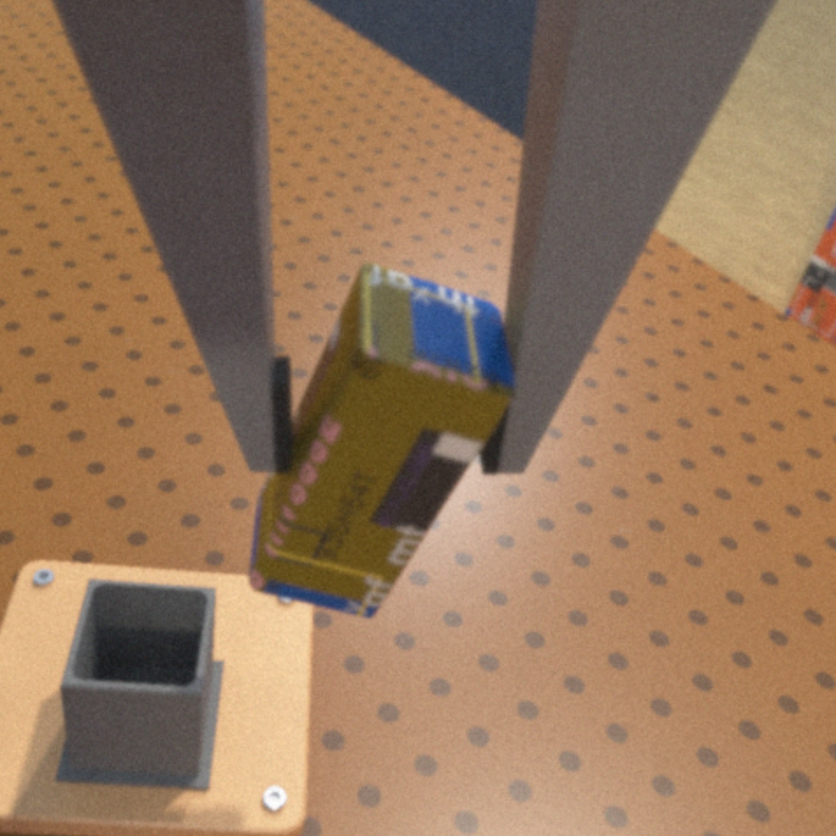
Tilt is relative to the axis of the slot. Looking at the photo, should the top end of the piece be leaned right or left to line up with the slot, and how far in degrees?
Left, 14°
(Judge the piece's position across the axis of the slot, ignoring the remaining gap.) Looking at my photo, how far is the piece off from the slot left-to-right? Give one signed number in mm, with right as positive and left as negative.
+25.7 mm
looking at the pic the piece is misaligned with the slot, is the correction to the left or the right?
to the left
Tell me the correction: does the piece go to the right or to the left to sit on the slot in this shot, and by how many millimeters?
To the left, 25.7 millimeters
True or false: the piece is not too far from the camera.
True
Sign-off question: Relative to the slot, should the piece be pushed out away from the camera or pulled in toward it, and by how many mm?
Out away from the camera, 7.5 mm
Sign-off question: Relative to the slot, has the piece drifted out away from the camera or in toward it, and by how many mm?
In toward the camera, 7.5 mm
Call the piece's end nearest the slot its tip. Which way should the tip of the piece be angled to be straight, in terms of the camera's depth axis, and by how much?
Toward the camera, 2°
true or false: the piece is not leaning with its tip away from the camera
false
